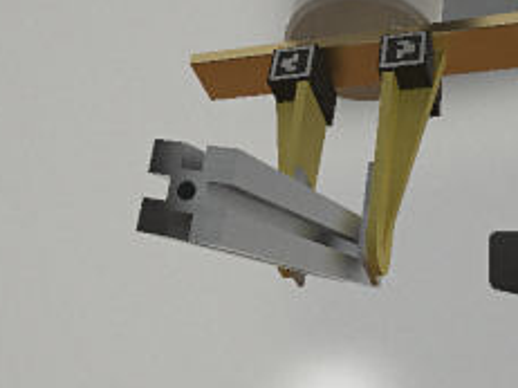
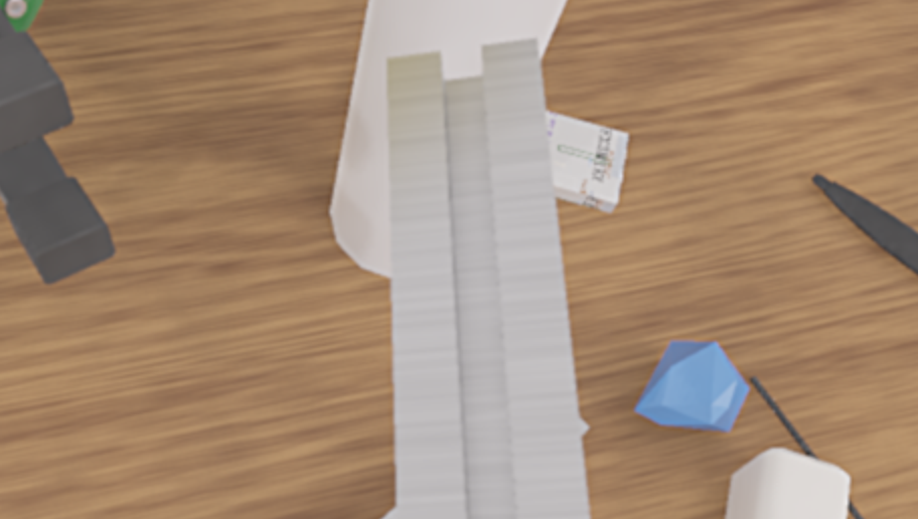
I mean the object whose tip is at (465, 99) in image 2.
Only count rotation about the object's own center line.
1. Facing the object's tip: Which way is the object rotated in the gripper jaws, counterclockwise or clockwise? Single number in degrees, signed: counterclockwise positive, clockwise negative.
-11
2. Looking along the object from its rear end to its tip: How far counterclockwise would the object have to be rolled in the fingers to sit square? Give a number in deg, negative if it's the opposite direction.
-11
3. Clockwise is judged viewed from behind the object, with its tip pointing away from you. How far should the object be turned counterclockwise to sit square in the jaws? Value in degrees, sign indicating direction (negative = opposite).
-11
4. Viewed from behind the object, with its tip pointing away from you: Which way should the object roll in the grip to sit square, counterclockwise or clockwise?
clockwise
